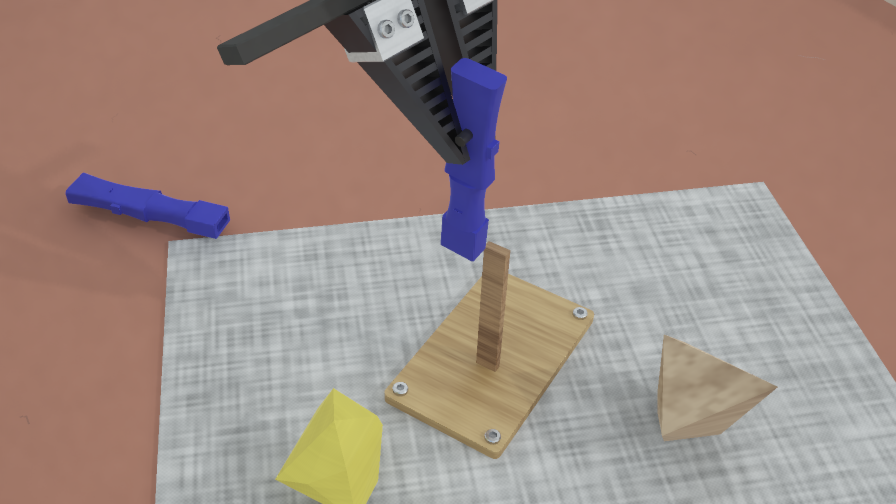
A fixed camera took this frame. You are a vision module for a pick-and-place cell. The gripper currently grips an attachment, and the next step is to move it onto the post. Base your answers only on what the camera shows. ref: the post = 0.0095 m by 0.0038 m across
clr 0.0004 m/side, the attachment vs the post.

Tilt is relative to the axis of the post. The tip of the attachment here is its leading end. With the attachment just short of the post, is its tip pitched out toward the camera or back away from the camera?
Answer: Back away from the camera
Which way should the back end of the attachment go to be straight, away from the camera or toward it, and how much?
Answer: Away from the camera, 5 degrees.
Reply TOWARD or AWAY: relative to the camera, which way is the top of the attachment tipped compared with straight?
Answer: TOWARD
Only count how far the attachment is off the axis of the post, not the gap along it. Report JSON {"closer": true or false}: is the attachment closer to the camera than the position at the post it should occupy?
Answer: {"closer": true}
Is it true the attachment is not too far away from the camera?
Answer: Yes
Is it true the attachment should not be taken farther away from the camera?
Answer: No
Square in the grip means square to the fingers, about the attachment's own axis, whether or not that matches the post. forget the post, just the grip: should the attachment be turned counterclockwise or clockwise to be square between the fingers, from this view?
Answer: clockwise
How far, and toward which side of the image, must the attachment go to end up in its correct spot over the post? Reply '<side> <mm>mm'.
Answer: right 12.8mm
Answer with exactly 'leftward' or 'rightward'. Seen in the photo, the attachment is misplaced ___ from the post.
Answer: leftward
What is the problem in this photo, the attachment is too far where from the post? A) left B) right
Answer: A
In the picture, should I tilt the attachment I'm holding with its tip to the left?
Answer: No
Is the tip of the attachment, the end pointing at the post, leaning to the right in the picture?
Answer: No
